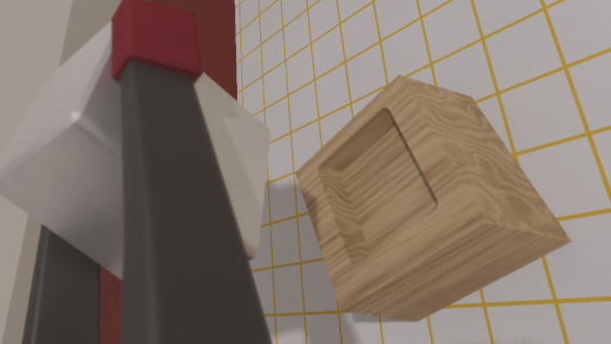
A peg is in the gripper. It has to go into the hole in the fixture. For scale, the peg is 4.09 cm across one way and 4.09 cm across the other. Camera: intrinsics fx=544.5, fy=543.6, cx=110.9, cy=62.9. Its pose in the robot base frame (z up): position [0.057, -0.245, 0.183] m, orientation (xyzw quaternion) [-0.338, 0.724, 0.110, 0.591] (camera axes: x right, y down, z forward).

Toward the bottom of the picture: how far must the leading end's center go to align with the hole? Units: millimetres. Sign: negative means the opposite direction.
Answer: -18.0
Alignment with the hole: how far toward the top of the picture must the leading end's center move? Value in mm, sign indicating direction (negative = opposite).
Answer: 18.0
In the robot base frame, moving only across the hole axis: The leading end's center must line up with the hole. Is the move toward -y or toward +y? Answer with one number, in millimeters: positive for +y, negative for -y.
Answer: 4.7
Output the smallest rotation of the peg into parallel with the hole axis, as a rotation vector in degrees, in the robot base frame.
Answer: [-19, -15, 0]
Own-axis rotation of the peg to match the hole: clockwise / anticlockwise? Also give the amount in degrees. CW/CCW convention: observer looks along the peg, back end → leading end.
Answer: 6 deg anticlockwise
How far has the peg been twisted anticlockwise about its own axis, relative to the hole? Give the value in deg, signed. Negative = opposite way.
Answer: -6
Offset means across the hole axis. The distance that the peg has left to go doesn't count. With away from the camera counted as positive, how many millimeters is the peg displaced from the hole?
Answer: -24.2 mm
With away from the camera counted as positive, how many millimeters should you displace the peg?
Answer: 24.2 mm
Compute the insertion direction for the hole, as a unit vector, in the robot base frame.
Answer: [0.00, 0.00, -1.00]
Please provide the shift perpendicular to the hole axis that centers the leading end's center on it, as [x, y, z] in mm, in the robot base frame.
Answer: [29.8, 4.7, 0.0]
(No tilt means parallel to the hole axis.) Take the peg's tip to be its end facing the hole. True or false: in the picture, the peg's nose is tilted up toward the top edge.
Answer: False
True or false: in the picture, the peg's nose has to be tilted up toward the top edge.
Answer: True
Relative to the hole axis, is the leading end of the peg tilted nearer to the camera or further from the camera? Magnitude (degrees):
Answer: 3 deg further
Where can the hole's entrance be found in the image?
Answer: (369, 184)
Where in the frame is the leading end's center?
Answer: (209, 212)
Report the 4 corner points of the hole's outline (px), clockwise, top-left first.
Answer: (316, 168), (386, 104), (441, 206), (352, 267)
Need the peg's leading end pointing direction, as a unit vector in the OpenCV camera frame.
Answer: [0.75, 0.62, 0.23]
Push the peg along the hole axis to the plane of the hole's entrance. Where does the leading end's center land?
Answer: (422, 252)
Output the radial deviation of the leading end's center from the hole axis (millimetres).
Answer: 30.2
